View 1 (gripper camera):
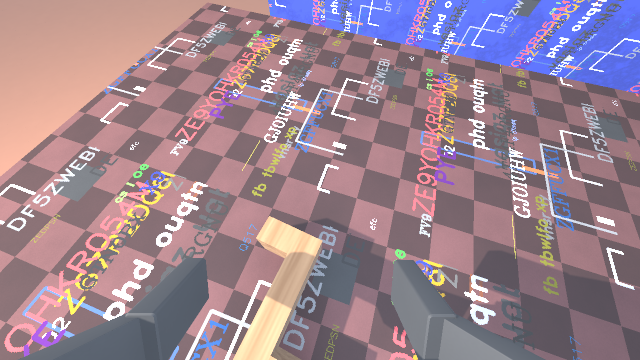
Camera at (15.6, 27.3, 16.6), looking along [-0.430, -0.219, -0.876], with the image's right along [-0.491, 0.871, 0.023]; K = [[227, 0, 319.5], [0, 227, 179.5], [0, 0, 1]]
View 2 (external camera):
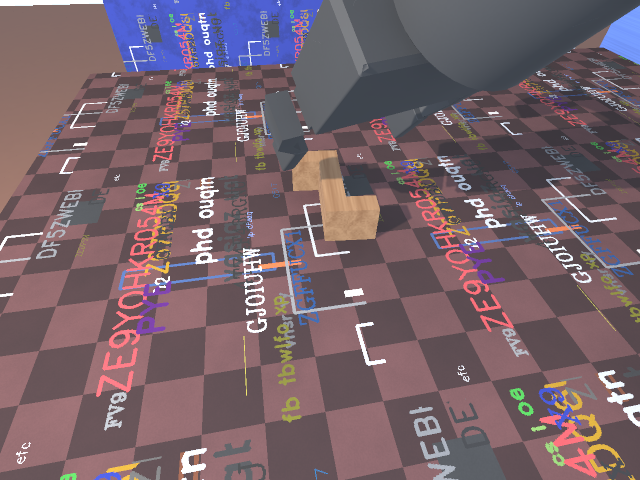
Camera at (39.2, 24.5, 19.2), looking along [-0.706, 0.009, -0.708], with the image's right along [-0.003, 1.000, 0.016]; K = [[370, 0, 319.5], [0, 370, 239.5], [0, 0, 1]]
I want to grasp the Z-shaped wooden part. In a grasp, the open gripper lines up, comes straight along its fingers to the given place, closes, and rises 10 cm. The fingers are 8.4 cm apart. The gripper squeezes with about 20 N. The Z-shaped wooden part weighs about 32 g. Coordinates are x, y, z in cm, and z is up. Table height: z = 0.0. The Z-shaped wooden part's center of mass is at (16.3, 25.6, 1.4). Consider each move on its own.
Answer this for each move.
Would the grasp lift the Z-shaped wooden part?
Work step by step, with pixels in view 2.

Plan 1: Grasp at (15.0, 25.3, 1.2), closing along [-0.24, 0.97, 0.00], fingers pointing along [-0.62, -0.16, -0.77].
Open fingertips: (274, 192) and (375, 178)
Their height above the table: 1.2 cm
Way in: clear.
The fingers overlap it by 2.8 cm from their tips.
Width at the pads: 1.9 cm
Once gripped, the pads press on it head-on.
Weight: about 32 g
Center of mass: (331, 192)
The pads can hold that.
Answer: Yes

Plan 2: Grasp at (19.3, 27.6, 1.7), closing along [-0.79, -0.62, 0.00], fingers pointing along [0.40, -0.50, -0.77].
Open fingertips: (322, 188) and (402, 250)
Their height above the table: 1.7 cm
Way in: a finger hits the Z-shaped wooden part at (338, 161).
Answer: No

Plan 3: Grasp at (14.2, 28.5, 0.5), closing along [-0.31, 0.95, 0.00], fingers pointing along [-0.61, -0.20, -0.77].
Open fingertips: (316, 195) and (409, 178)
Their height above the table: 0.5 cm
Way in: a finger hits the Z-shaped wooden part at (324, 197).
Answer: No

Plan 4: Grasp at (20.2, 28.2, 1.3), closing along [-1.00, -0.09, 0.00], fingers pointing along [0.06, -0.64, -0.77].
Open fingertips: (358, 192) and (380, 275)
Their height above the table: 1.3 cm
Way in: clear.
The fingers overlap it by 1.6 cm from their tips.
Width at the pads: 1.6 cm
Once gripped, the pads press on it head-on.
Weight: about 32 g
Center of mass: (331, 192)
The pads can hold that.
Answer: Yes

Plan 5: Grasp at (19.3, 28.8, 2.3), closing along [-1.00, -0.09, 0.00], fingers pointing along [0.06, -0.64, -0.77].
Open fingertips: (367, 175) and (391, 253)
Their height above the table: 2.3 cm
Way in: clear.
The fingers overlap it by 0.4 cm from their tips.
Width at the pads: 1.5 cm
Once gripped, the pads press on it head-on.
Weight: about 32 g
Center of mass: (331, 192)
The pads can hold that.
Answer: Yes
